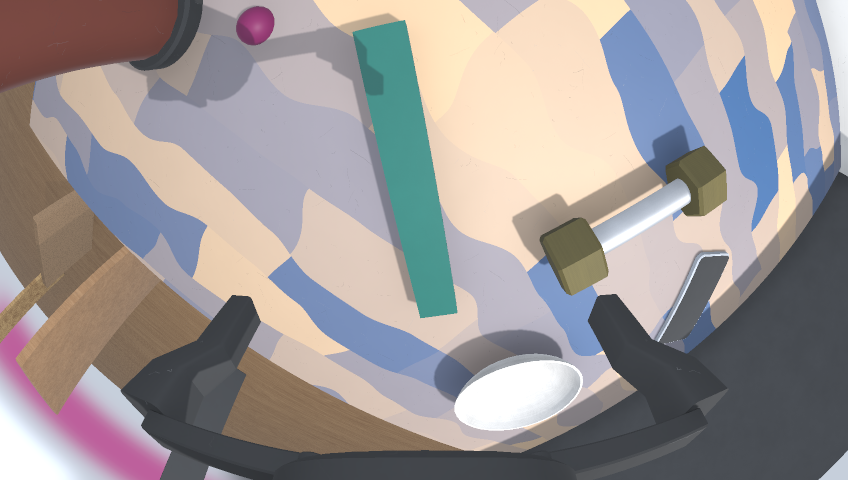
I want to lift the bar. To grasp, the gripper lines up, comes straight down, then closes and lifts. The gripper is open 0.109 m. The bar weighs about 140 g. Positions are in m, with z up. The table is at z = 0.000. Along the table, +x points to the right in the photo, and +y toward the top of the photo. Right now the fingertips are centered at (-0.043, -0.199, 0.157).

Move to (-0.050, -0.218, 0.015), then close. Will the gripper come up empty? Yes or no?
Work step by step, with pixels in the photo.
Open fingertips: (340, 198) and (489, 198)
Their height above the table: 0.015 m
Way in: clear.
The fingers overlap it by 0.005 m from their tips.
Width at the pads: 0.035 m
Once gripped, the pads press on it about 10° from head-on.
Weight: about 140 g
Center of mass: (413, 188), 0.005 m horizontally from the middle of where it's gripped
The pads can hold that.
Answer: No

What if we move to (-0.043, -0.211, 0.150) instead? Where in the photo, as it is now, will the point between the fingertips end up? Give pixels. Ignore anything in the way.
(424, 328)

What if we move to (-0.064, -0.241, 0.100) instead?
(383, 301)

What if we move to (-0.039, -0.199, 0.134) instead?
(436, 273)

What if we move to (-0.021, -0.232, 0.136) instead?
(477, 340)
